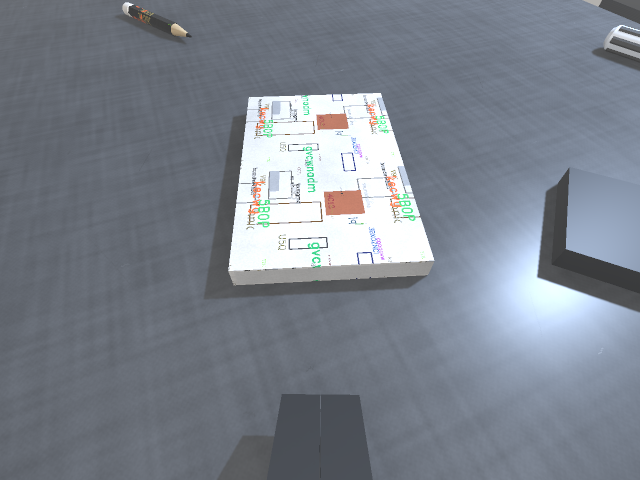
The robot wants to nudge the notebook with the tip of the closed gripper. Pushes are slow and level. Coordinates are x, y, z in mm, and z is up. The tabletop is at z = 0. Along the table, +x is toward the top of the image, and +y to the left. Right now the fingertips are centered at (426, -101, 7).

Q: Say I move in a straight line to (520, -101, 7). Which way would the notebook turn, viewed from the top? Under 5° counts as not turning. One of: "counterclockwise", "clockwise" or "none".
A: none

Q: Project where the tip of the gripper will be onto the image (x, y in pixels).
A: (320, 208)

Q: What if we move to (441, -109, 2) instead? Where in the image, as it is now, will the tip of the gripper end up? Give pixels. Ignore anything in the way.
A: (341, 375)
